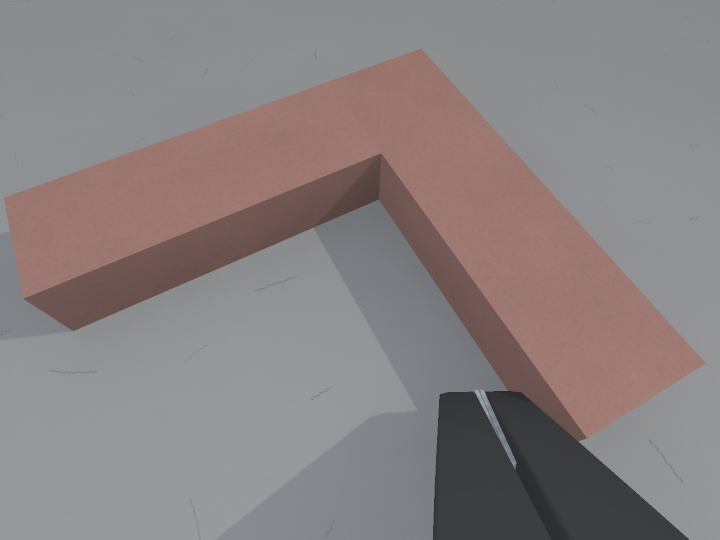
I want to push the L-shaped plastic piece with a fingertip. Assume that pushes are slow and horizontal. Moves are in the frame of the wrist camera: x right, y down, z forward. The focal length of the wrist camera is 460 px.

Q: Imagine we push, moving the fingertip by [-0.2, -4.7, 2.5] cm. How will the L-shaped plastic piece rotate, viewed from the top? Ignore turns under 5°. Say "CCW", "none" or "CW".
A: CCW
